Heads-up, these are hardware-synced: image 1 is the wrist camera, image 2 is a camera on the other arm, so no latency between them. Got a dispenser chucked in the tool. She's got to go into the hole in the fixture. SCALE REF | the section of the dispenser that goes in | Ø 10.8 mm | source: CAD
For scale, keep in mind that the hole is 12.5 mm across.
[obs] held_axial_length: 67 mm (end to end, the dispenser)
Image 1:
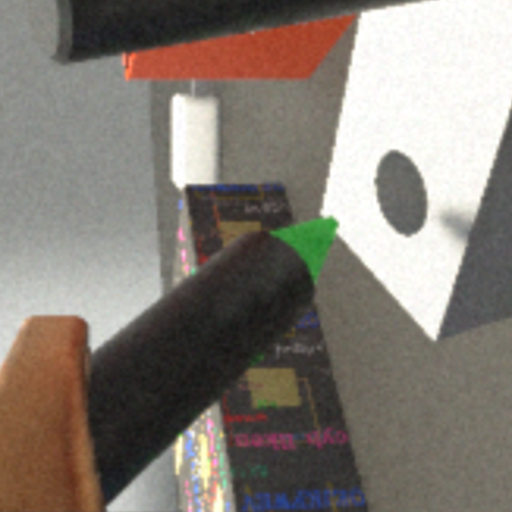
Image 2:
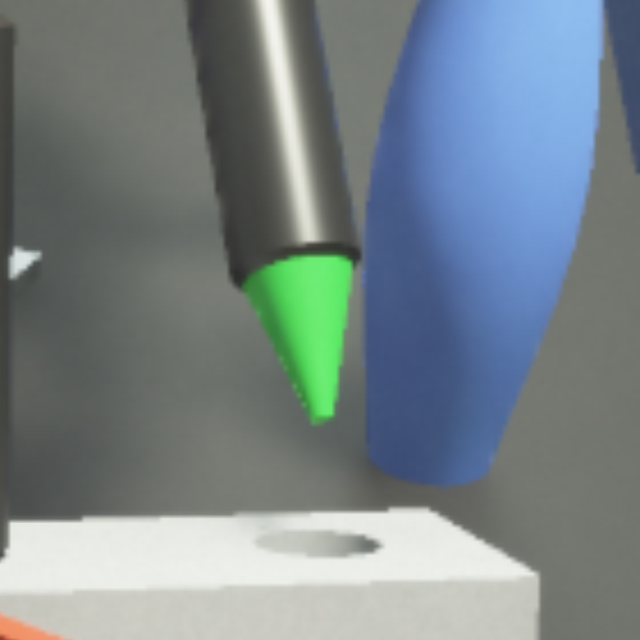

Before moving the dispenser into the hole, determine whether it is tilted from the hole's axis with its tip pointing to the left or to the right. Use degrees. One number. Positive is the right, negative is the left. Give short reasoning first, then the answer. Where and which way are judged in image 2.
Tip at (321, 418)
30 mm back along its center line: (273, 141)
If it were straight, that would be at (334, 110)
The difference has a component of 60.9 px to the left
At about 10.42 px/mm, that's 60.9 / 10.42 = 5.8 mm
Its tail end leans asin(5.8 / 30) = 11° that way, so its tip points to the right
So: 11

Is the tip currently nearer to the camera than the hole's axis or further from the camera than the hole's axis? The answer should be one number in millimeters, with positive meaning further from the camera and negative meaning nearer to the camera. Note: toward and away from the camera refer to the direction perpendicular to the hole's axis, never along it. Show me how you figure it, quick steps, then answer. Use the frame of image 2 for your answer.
Image 2: tip at (321, 418), hole at (317, 543)
Image 1: tip at (332, 223), hole at (400, 193)
Let g be the gap along the axis, d the offset away from image 2's camera, and s the offset to the right in image 2
s ≈ -0.1 mm
In image 2 it looks 12.4 mm out along the axis: 0.98 g + 0.21 d = 12.4
In image 1 it looks 1.6 mm across the axis (down is positive): 0.87 d + 0.49 s = 1.6
Solving: g = 12.2 mm, d = 1.9 mm
So: 1.9

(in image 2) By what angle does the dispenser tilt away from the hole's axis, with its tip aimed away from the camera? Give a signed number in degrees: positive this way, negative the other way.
-27
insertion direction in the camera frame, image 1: [0.91, -0.23, 0.34]
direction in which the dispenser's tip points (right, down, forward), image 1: [0.60, -0.45, 0.66]
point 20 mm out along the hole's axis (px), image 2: (326, 343)
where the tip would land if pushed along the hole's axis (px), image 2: (316, 539)
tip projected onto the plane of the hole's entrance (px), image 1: (407, 203)

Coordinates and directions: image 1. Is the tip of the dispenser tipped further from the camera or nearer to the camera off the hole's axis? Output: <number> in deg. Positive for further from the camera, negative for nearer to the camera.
24

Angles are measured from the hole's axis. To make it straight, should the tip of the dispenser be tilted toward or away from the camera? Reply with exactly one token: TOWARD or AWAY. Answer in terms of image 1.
TOWARD
